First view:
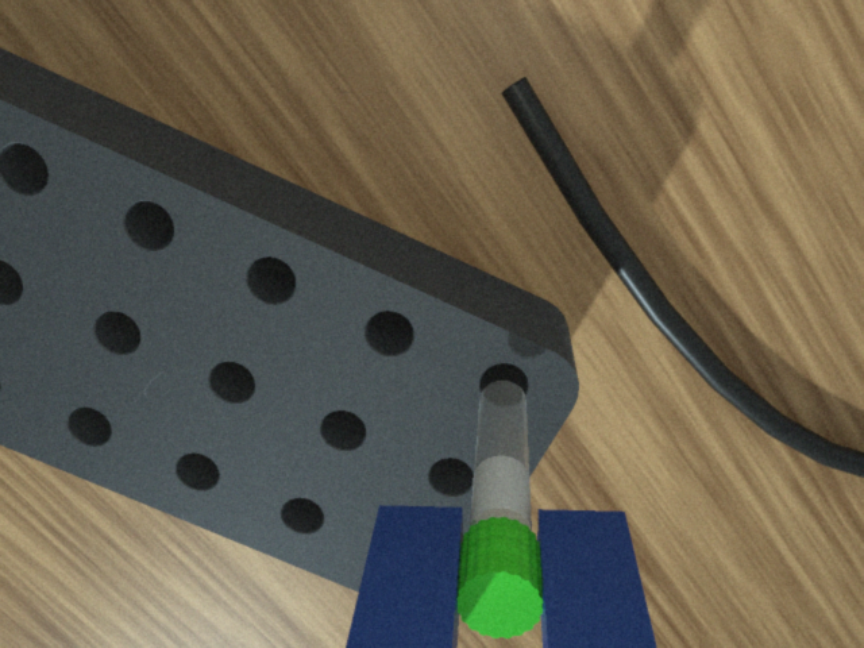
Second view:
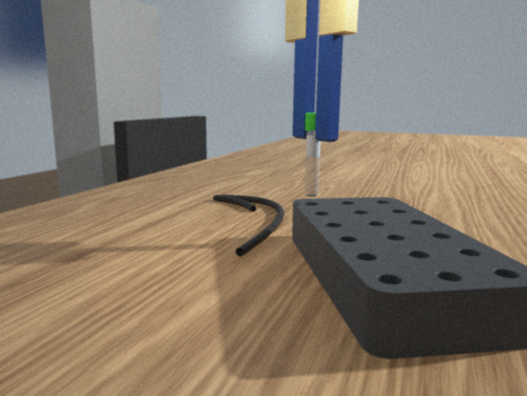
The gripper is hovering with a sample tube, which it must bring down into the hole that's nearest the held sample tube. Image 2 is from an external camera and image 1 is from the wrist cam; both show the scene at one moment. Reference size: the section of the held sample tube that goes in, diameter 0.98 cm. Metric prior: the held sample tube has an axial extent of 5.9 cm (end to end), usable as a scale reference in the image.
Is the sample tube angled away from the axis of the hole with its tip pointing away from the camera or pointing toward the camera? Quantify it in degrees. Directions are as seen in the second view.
0 deg

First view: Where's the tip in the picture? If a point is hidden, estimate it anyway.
(502,398)

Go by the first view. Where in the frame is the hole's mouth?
(504,385)

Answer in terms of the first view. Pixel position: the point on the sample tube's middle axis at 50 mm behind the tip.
(500,560)

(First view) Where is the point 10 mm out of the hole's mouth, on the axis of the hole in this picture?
(504,408)

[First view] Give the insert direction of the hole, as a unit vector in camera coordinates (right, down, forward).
[0.09, -0.40, 0.91]

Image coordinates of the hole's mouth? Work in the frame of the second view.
(310,203)

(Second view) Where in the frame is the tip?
(311,195)

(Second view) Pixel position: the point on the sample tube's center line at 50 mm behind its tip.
(313,126)

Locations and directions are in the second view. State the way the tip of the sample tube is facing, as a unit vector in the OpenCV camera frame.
[-0.01, 0.97, 0.23]

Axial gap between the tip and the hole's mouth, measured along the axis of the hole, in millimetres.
6 mm

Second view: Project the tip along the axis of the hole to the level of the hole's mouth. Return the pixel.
(311,203)

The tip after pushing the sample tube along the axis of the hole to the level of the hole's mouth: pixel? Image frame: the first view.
(503,385)
